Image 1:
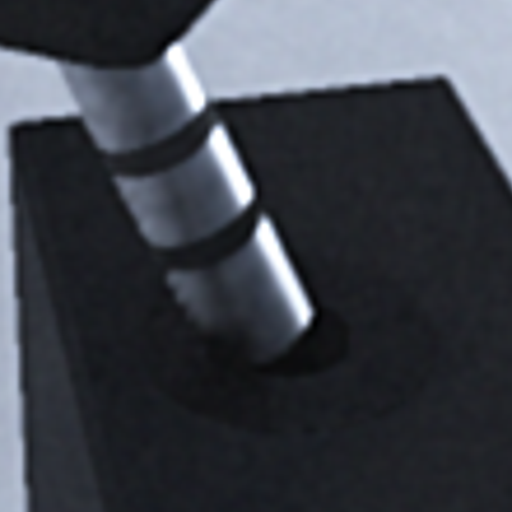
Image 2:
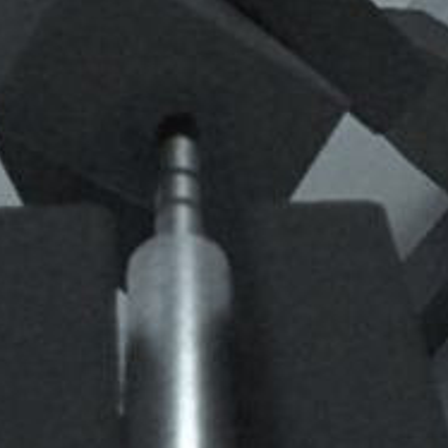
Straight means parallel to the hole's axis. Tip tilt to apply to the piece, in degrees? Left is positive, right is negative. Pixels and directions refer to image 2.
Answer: +17°
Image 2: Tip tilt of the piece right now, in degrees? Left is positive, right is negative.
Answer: -17°
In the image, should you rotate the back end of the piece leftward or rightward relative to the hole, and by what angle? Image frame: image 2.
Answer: Rightward, 17°
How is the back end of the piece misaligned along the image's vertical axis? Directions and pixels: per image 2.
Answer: Tilted down
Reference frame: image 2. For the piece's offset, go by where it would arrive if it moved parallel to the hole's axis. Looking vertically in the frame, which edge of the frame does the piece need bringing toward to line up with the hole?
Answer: The top edge
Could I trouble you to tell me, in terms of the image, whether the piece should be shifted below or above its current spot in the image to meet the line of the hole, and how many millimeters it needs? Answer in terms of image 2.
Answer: Above, 1 mm
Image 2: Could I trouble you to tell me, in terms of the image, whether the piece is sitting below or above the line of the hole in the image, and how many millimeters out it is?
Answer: Below, 1 mm
